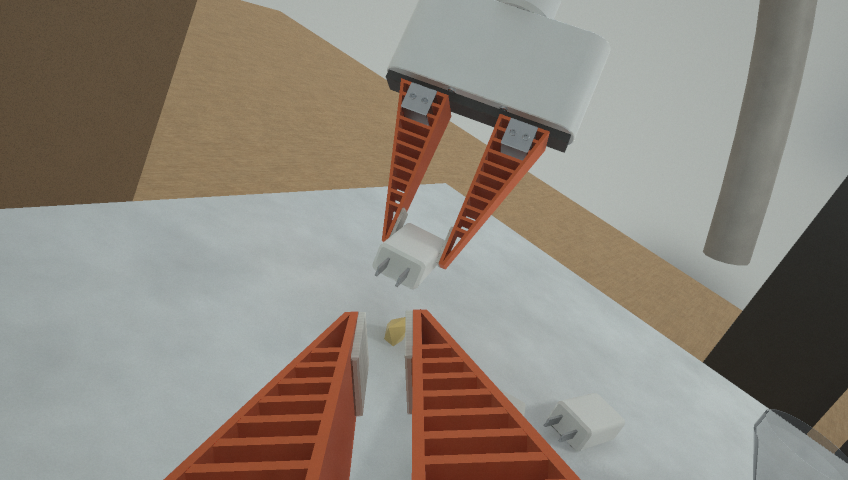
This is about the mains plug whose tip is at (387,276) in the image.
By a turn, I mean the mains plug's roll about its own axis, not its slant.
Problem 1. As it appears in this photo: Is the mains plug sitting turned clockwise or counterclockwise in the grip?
Clockwise
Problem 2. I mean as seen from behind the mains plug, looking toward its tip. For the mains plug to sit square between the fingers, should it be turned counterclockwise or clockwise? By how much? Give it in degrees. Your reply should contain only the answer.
Clockwise, 4.7°
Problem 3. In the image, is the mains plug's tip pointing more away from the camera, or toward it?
Toward
